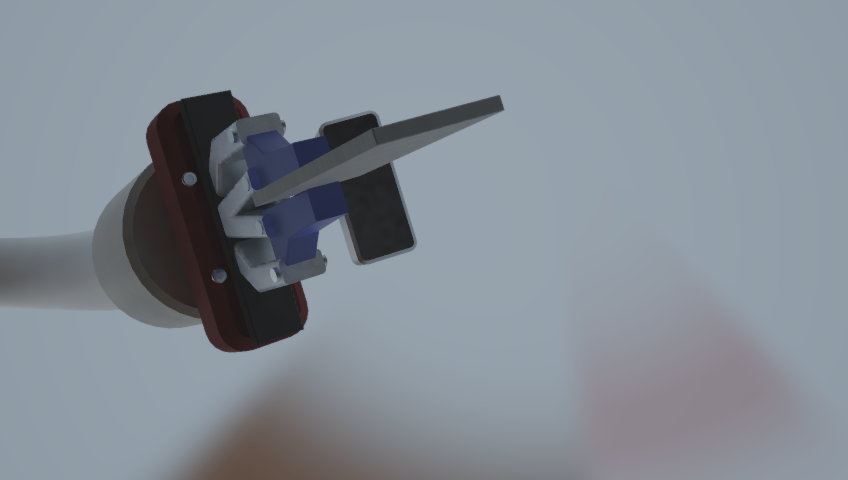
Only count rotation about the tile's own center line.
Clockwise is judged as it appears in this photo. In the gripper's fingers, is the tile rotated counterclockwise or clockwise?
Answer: counterclockwise

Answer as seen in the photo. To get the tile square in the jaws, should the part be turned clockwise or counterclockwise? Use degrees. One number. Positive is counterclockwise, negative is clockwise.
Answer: -2
